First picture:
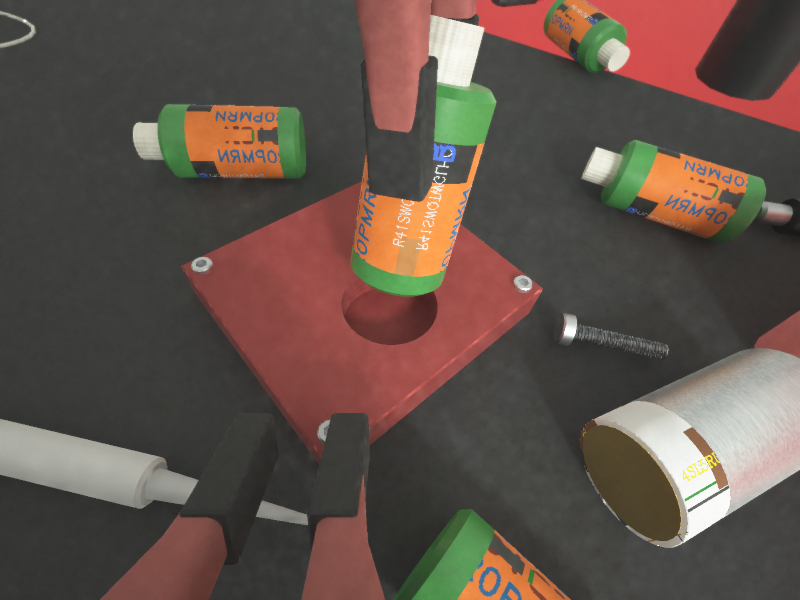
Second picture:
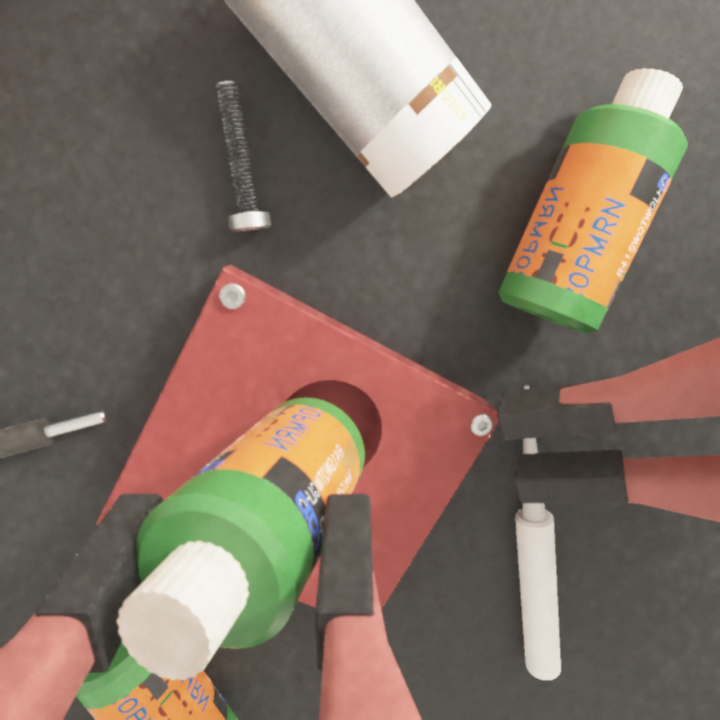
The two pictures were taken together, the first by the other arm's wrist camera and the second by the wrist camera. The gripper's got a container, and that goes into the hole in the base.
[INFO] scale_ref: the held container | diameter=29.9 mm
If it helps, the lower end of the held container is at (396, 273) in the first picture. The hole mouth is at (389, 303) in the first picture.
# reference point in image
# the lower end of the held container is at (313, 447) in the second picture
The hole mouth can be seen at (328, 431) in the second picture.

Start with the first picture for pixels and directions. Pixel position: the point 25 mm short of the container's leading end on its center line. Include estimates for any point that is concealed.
(412, 199)
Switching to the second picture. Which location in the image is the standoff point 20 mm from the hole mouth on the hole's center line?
(333, 461)
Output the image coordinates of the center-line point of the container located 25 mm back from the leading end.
(278, 491)
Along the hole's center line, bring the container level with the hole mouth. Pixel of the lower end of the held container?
(312, 433)
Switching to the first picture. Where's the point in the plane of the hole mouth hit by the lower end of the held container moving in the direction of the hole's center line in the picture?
(394, 291)
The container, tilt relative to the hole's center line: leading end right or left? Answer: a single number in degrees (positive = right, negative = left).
-6
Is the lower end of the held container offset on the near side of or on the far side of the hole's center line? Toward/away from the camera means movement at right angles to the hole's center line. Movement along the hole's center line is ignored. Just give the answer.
Far side
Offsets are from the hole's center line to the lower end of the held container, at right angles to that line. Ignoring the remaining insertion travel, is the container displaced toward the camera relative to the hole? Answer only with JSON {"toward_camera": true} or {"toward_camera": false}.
{"toward_camera": false}
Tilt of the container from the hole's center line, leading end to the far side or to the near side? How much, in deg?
19° to the near side
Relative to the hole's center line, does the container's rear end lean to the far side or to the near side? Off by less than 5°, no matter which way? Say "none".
Far side
